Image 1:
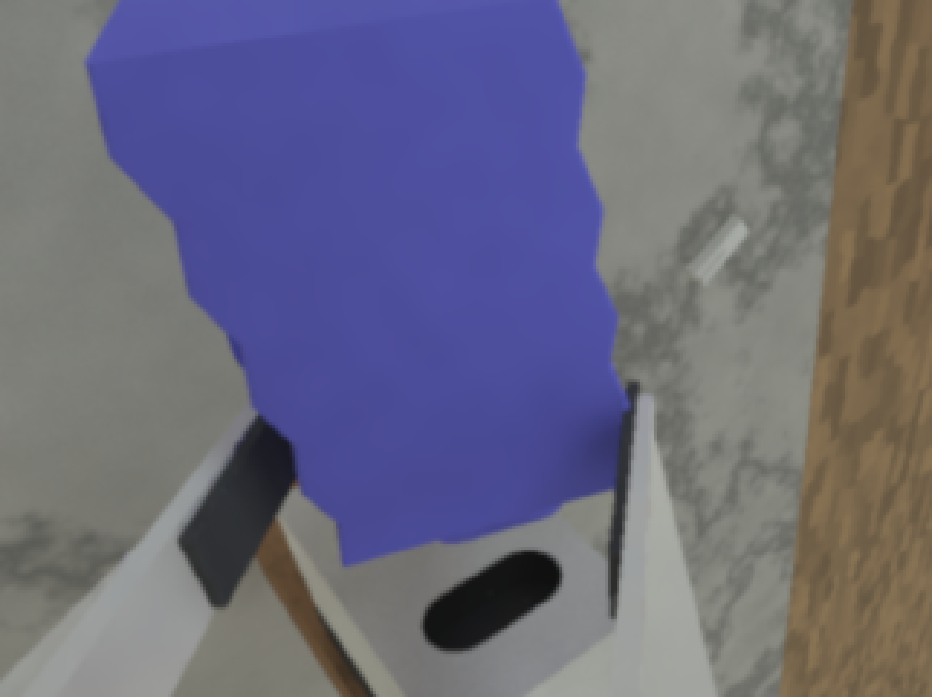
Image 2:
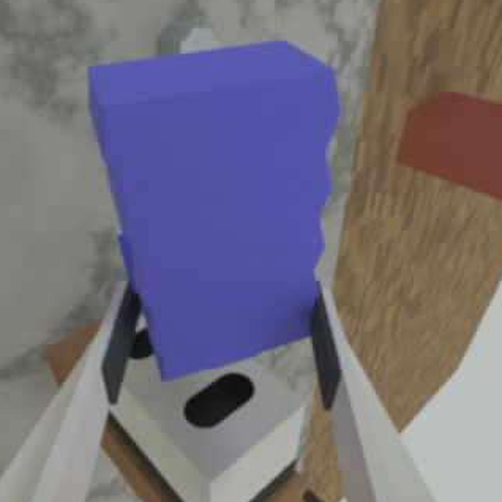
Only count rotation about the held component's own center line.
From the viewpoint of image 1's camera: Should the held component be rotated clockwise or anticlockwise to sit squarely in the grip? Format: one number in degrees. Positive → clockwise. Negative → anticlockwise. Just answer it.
20
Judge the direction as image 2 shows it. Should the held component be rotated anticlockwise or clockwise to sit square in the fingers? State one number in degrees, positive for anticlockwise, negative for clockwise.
-20
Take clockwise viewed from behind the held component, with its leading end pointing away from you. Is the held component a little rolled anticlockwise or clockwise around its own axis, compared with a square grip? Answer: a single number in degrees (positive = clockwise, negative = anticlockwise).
-20
